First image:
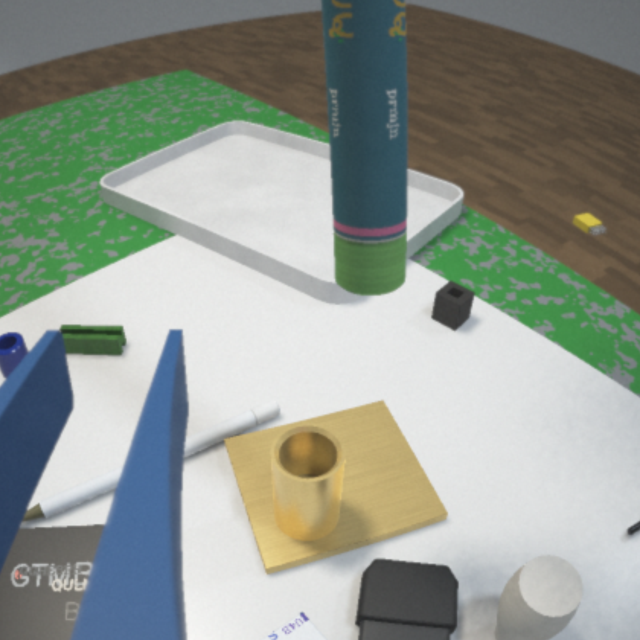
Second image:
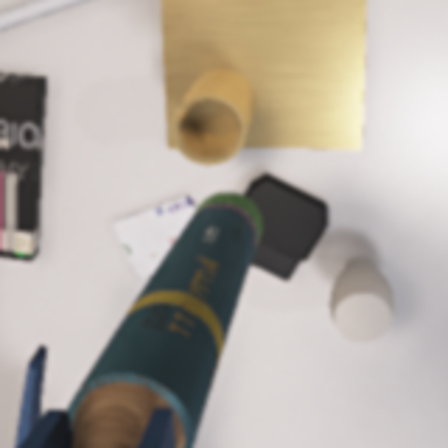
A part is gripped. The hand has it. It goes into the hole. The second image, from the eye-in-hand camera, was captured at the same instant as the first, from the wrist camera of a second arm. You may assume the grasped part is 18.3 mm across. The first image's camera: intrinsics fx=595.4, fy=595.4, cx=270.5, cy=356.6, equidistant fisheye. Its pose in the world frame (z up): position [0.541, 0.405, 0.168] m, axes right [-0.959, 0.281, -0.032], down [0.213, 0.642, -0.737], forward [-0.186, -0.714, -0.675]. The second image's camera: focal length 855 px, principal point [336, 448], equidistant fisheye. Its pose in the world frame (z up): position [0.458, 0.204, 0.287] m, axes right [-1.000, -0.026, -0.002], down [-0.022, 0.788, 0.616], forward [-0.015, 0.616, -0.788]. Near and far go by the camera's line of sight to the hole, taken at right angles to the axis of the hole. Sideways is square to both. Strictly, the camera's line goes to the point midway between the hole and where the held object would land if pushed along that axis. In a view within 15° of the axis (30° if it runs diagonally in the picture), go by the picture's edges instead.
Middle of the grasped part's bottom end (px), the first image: [370, 281]
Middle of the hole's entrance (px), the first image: [308, 451]
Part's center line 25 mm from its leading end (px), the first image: [369, 188]
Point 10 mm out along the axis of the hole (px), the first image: [308, 432]
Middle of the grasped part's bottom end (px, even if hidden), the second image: [227, 224]
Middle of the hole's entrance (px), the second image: [208, 130]
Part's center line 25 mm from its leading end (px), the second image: [215, 249]
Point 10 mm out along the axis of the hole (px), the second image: [203, 139]
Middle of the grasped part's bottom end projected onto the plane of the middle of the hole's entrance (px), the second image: [251, 144]
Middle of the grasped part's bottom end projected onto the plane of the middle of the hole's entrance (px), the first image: [353, 451]

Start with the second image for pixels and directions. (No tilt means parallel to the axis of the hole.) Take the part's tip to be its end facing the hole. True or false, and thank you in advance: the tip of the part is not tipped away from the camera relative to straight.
False

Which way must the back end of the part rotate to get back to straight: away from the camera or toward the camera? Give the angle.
Away from the camera, 9°

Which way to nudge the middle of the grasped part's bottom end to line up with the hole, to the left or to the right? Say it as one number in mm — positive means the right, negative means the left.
-15.2

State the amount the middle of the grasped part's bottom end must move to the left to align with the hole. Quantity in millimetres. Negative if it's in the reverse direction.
15.2

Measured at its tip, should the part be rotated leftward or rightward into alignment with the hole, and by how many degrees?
Leftward, 3°
